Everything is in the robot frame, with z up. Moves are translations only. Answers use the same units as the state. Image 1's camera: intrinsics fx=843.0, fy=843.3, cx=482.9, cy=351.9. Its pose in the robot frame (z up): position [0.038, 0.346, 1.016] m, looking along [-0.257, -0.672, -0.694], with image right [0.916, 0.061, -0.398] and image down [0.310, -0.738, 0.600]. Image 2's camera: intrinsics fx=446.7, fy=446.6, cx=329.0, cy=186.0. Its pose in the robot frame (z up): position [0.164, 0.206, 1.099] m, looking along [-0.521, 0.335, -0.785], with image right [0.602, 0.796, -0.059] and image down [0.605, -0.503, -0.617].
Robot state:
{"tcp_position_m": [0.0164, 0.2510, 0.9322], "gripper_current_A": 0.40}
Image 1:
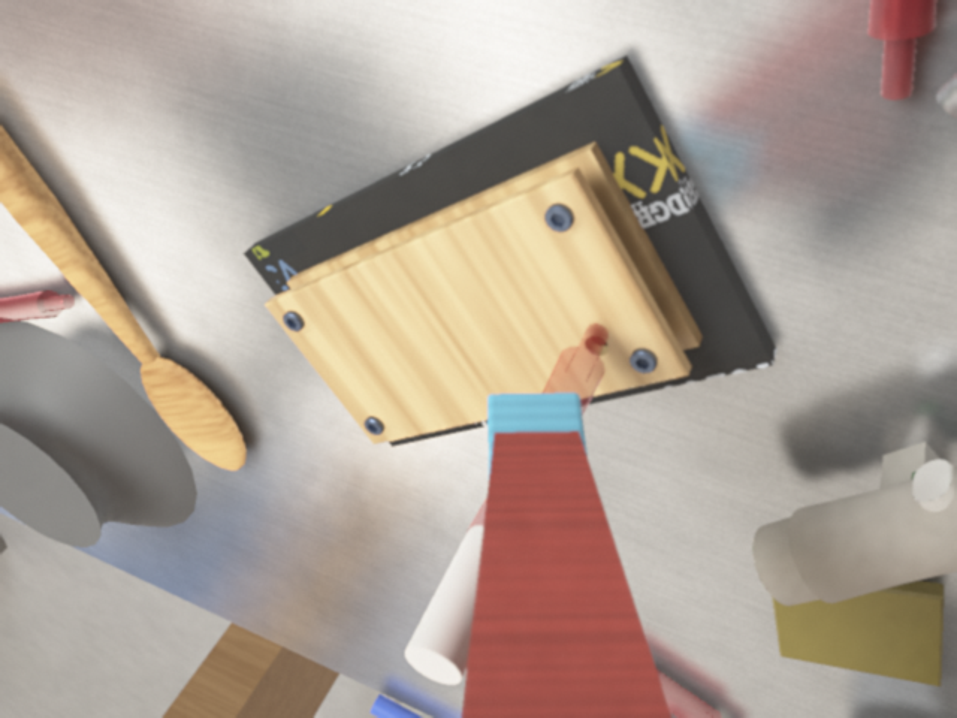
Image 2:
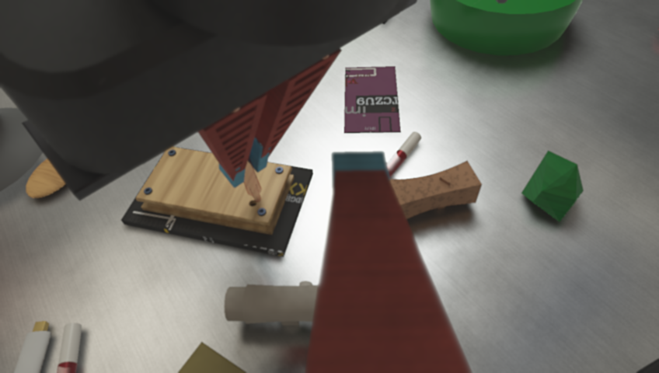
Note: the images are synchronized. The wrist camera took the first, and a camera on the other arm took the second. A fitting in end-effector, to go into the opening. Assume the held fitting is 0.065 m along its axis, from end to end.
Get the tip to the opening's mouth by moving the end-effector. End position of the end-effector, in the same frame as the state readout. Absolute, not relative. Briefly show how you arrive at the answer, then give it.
Now at [0.0164, 0.2510, 0.9322]
Move by [0.0002, -0.0034, -0.0002]
x: 0.0164 + 0.0002 = 0.0166
y: 0.2510 - 0.0034 = 0.2476
z: 0.9322 - 0.0002 = 0.9320
Final answer: [0.0166, 0.2476, 0.9320]
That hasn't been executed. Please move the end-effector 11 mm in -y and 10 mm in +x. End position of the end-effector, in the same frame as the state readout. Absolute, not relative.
[0.0264, 0.2400, 0.9322]
